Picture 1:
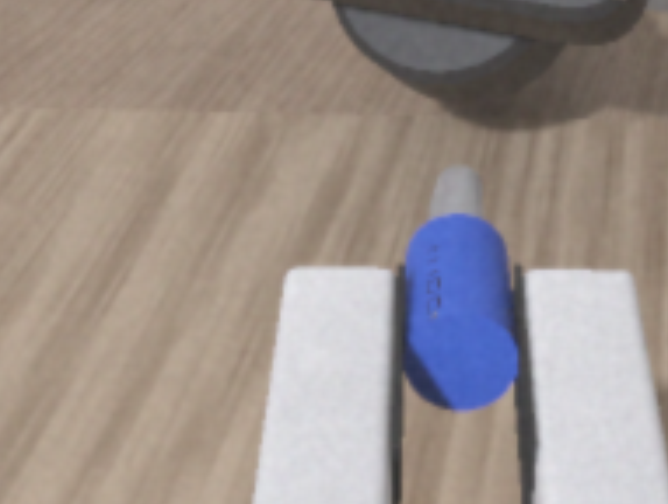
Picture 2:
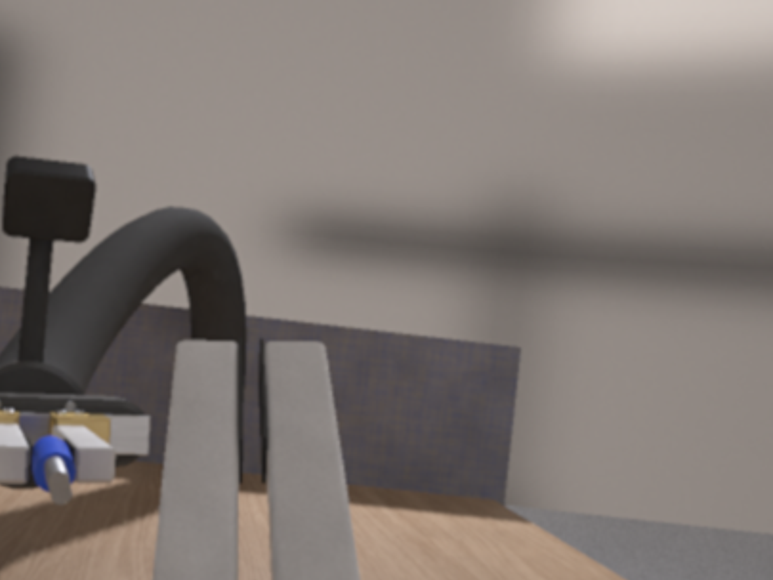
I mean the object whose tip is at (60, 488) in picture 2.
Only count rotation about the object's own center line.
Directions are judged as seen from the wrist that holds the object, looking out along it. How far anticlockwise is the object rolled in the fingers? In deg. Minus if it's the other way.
-15.4
